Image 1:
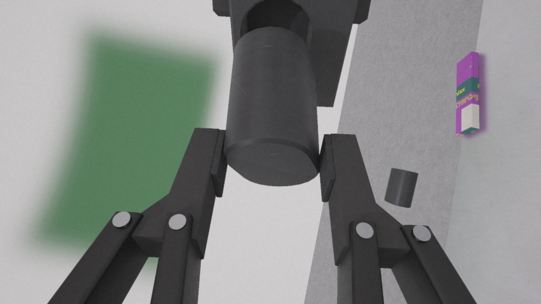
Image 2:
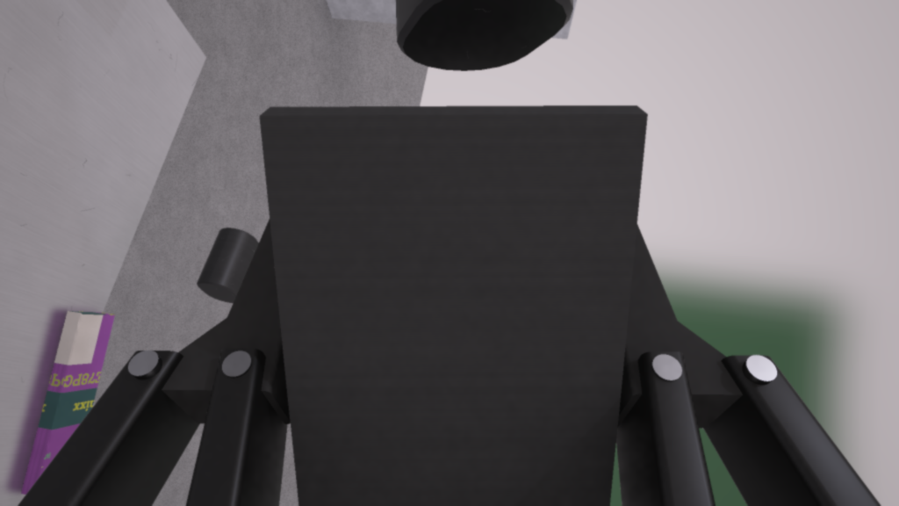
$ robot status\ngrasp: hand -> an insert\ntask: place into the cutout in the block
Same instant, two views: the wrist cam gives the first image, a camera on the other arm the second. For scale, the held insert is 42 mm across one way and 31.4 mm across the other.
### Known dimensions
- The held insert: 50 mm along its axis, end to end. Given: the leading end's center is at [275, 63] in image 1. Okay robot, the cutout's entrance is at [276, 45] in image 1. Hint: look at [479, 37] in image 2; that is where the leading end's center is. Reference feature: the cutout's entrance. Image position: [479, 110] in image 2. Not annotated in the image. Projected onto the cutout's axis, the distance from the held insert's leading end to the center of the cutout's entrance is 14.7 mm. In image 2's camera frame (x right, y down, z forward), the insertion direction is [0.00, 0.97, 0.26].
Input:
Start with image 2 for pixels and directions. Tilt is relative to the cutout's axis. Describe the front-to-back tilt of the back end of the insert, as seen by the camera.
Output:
Leaning away from the camera
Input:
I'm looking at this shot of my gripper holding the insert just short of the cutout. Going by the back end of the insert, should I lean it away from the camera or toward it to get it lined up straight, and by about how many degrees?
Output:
Toward the camera, 14°
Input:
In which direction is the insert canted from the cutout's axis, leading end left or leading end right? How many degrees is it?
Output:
2 deg right
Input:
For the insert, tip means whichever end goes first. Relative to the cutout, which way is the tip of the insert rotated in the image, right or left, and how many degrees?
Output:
Right, 2 degrees
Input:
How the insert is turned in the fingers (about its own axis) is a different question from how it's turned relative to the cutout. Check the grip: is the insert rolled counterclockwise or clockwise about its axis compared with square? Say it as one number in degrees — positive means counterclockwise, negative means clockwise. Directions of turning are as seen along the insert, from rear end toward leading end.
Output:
21
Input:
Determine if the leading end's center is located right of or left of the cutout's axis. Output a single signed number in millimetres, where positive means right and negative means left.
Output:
0
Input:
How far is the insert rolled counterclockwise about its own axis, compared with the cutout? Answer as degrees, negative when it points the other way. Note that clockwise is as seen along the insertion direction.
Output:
22
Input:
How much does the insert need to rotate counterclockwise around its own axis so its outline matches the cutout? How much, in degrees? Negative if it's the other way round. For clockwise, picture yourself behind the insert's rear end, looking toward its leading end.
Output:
-22
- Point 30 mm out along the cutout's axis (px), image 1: [274, 84]
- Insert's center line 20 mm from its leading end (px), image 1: [275, 101]
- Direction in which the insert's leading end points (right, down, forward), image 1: [0.02, -0.90, 0.44]
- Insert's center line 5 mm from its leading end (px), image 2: [479, 13]
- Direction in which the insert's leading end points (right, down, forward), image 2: [0.03, 1.00, 0.01]
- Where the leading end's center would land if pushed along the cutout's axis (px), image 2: [479, 110]
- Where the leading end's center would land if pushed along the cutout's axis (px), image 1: [276, 45]
